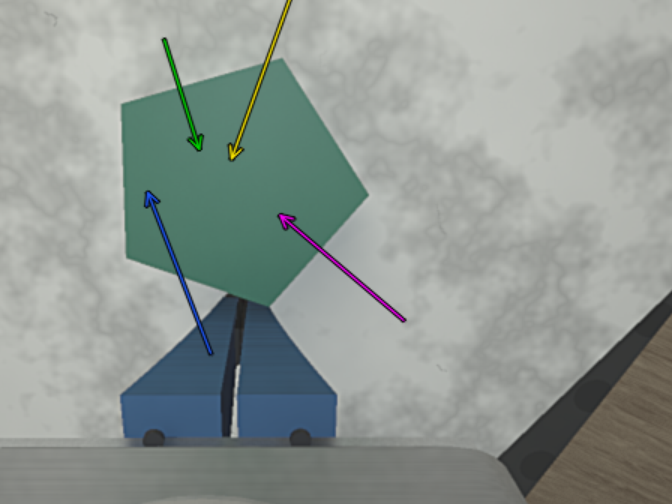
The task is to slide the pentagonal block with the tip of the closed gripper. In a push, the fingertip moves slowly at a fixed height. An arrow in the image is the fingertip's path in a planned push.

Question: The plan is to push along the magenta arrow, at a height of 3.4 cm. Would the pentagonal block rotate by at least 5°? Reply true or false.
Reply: false
